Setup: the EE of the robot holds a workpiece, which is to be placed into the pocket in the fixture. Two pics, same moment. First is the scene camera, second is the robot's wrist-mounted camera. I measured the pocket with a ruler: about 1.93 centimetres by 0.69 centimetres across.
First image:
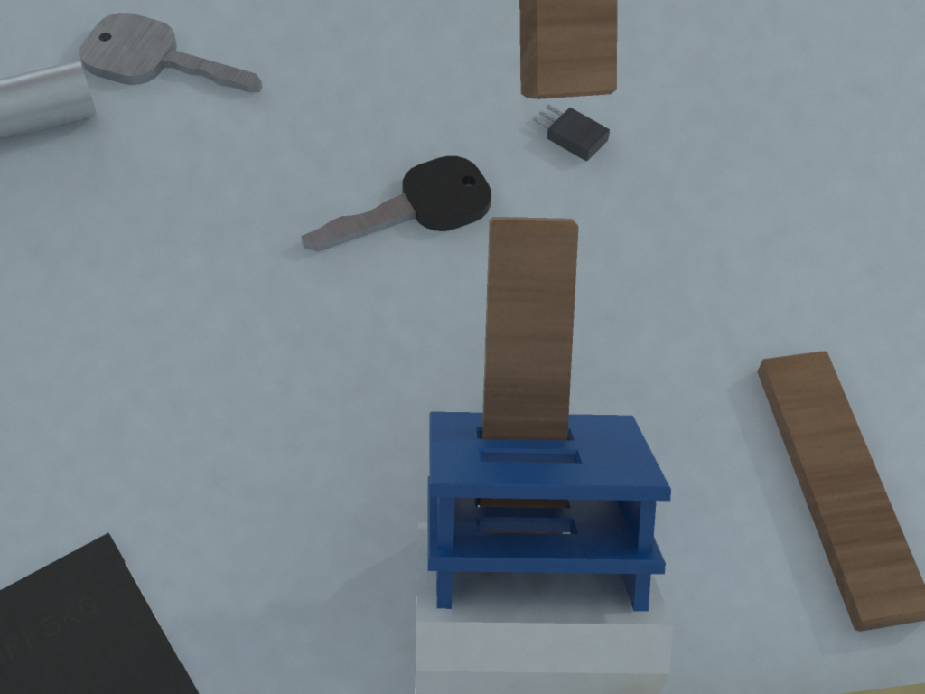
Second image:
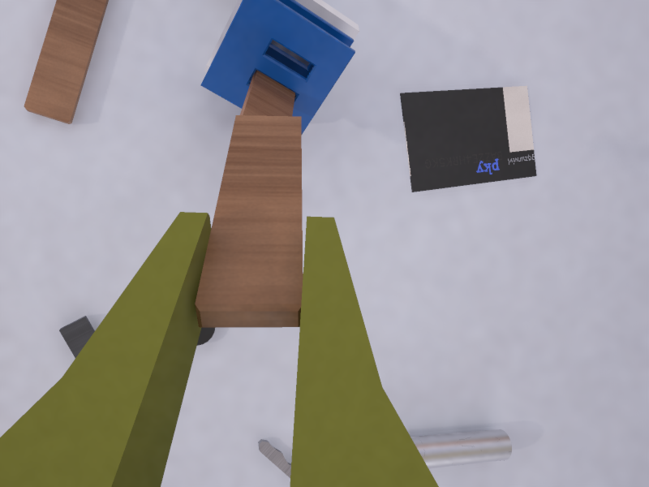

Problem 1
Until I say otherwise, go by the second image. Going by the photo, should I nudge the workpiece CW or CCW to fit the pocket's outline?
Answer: Nudge it 30° CW.
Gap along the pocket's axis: 72.8 mm

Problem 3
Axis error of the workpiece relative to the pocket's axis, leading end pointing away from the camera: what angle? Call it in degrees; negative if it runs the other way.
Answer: -1
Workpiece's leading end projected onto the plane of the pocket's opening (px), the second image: (286, 46)
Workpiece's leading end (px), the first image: (569, 96)

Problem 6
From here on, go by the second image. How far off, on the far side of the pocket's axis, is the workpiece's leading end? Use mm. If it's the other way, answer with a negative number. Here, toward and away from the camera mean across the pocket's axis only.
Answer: -5.2

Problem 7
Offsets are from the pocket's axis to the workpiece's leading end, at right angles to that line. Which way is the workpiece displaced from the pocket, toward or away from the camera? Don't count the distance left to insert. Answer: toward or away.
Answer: toward
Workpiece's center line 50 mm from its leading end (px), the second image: (258, 231)
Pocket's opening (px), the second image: (289, 60)
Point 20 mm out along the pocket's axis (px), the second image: (286, 78)
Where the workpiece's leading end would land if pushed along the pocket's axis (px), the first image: (551, 462)
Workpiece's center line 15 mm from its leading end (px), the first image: (569, 13)
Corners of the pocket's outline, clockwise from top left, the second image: (272, 40), (314, 66), (305, 80), (264, 55)
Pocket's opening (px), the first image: (529, 455)
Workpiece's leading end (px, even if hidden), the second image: (269, 123)

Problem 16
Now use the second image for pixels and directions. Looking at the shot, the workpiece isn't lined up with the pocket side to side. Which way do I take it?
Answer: Right

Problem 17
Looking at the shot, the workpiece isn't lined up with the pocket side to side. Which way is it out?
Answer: Left
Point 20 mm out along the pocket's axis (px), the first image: (533, 361)
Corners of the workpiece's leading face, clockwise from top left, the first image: (526, 98), (597, 93), (610, 94), (539, 99)

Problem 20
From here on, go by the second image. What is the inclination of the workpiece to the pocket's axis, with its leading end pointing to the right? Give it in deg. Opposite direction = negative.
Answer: -3

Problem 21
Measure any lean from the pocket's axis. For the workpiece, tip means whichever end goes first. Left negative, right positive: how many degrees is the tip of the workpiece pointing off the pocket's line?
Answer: -3°
